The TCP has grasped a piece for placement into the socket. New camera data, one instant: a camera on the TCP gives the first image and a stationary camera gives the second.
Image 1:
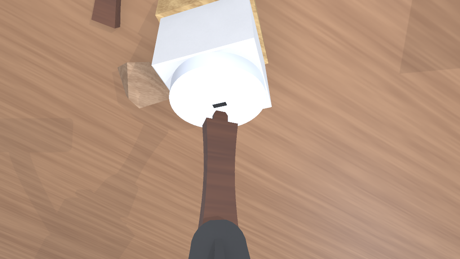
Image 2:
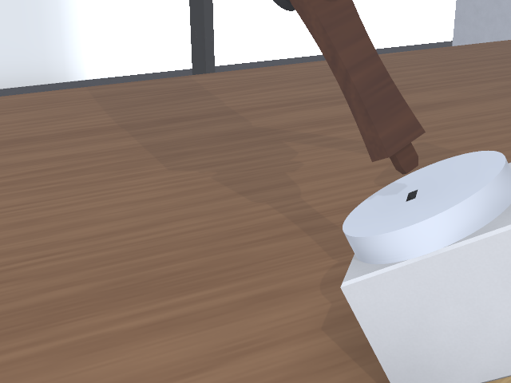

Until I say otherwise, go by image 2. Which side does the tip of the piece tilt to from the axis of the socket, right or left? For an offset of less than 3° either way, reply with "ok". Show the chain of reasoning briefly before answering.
Tip at [410, 170]
50 mm back along its center line: [341, 35]
If it were straight, that would be at [344, 34]
The difference has a component of 4.0 px left
At about 3.16 px/mm, that's 4.0 / 3.16 = 1.3 mm
Its back end leans asin(1.3 / 50) = 1° that way, so its tip points right
Answer: ok
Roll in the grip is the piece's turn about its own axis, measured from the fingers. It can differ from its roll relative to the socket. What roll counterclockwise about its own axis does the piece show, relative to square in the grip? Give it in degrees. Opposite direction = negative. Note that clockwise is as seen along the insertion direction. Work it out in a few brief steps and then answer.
Across its tip, its midline runs from [405, 174] to [416, 166]
Square in the fingers, that would run from [407, 173] to [414, 166]
So it's rolled about 16° clockwise
Answer: -16
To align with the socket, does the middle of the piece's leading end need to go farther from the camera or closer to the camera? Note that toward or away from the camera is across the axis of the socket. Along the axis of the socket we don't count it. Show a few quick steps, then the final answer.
Image 2: tip at [410, 170], socket at [411, 195]
Image 1: tip at [220, 112], socket at [219, 105]
Let g be the gap along the axis, d the offset away from image 2's camera, and s the offset to the right in image 2
s ≈ 3.4 mm
In image 2 it looks 7.9 mm out along the axis: 0.96 g + 0.28 d = 7.9
In image 1 it looks 0.2 mm across the axis (right is positive): -0.85 d - 0.52 s = 0.2
Solving: g = 8.9 mm, d = -2.3 mm
Answer: Farther
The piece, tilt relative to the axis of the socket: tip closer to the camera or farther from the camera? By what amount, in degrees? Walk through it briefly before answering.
If it were straight, the piece would be seen about 76° from end-on
It's seen about 79° from end-on
Its back end leans 79 - 76 = 3° farther from the camera, so its tip points closer to the camera
Answer: Closer, 3°
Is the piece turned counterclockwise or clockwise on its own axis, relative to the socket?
Clockwise
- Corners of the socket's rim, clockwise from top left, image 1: [212, 104], [225, 101], [227, 105], [214, 108]
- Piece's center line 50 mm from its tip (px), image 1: [218, 196]
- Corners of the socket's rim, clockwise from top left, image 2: [408, 193], [417, 189], [415, 198], [405, 201]
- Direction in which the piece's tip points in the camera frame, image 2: [0.48, 0.87, 0.12]
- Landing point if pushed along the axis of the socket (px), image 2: [422, 193]
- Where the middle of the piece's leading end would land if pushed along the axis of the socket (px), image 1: [220, 100]
